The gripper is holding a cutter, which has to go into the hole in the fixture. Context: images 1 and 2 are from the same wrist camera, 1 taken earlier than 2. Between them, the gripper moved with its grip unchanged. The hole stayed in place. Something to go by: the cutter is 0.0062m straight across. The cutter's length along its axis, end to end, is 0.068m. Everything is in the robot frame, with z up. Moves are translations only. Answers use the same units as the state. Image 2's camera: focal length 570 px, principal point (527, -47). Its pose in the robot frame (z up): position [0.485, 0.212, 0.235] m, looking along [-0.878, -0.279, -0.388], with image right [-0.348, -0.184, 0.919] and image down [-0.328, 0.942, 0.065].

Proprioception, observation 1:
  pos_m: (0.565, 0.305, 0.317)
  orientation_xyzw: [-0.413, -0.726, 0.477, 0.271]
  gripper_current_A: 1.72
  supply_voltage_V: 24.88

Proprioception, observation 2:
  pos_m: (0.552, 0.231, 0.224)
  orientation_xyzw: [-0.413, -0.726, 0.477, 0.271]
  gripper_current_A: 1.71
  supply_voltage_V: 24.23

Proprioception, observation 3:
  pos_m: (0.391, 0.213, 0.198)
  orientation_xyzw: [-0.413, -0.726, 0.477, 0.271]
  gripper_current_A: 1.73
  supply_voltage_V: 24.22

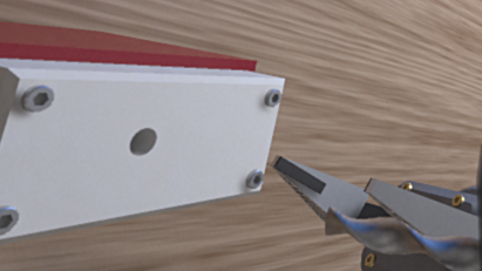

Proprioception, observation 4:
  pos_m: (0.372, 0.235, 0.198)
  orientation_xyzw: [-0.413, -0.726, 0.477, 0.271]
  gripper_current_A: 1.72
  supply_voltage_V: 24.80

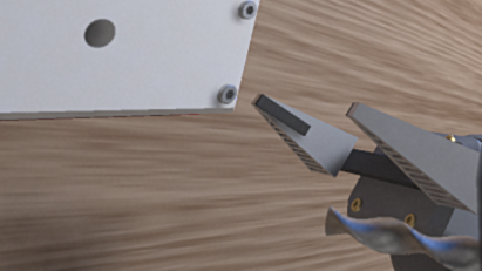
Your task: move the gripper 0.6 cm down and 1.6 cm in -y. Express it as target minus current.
(0.000, -0.016, -0.006)

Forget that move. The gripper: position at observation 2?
(0.552, 0.231, 0.224)
